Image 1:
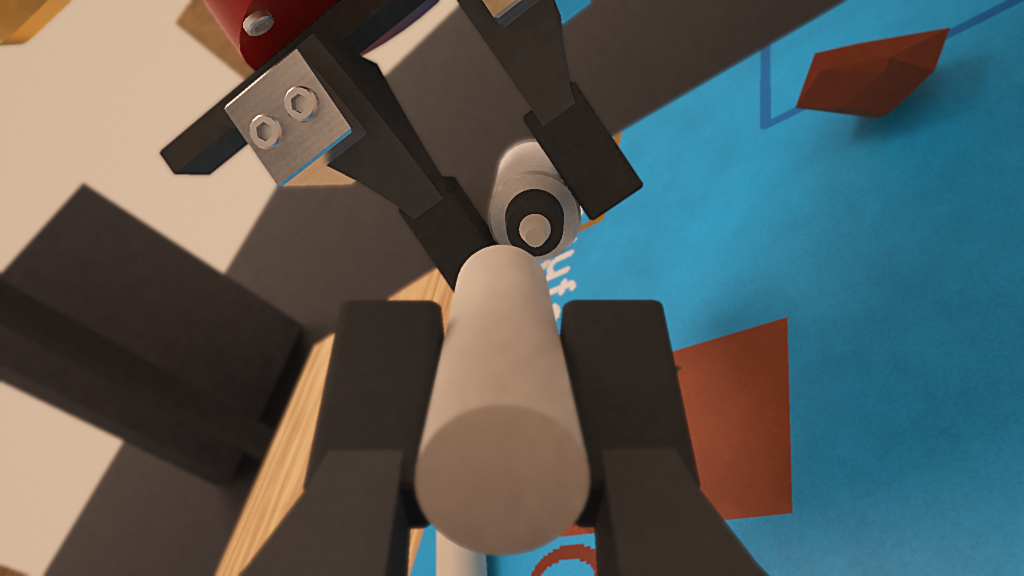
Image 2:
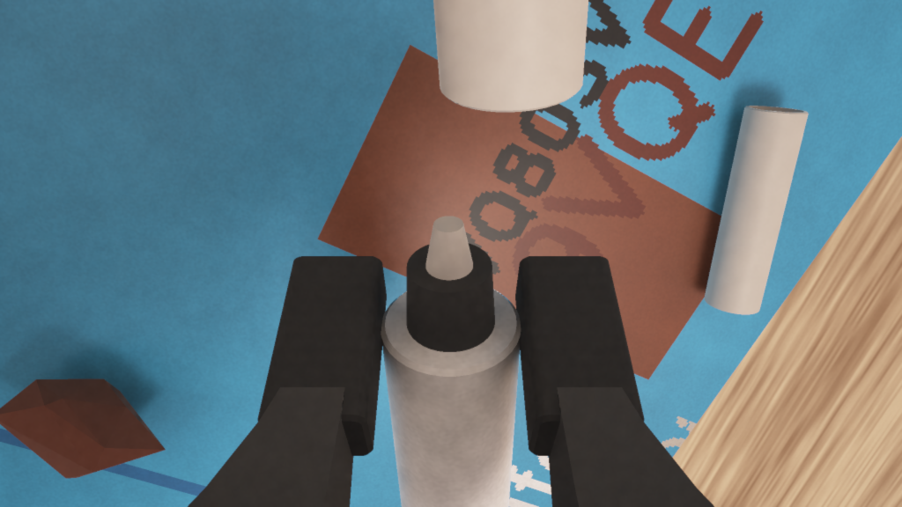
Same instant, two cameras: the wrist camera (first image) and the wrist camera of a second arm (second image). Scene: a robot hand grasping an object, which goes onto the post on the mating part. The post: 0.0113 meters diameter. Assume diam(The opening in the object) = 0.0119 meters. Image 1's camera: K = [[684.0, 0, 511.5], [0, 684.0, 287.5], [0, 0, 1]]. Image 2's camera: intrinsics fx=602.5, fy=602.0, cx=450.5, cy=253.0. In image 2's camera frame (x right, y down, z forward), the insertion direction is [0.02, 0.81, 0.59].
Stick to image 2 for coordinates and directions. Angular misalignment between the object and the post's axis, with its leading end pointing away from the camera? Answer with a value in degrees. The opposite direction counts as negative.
0
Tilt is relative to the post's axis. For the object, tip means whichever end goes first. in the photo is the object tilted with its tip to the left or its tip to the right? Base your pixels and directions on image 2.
right
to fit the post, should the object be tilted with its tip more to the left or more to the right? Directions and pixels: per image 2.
left
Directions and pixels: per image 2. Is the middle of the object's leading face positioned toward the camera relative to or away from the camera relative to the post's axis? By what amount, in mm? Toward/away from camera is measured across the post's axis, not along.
Away, 0.3 mm
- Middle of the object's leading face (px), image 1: (502, 288)
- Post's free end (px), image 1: (535, 237)
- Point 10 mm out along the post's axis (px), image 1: (535, 253)
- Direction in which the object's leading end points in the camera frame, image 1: [-0.01, -0.30, 0.95]
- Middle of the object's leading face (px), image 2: (510, 84)
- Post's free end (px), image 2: (448, 224)
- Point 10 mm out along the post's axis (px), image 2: (446, 142)
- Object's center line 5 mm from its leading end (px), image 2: (510, 32)
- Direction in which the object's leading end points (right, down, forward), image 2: [0.06, 0.81, 0.59]
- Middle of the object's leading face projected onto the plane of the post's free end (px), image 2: (504, 222)
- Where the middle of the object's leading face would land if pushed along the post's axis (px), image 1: (505, 258)
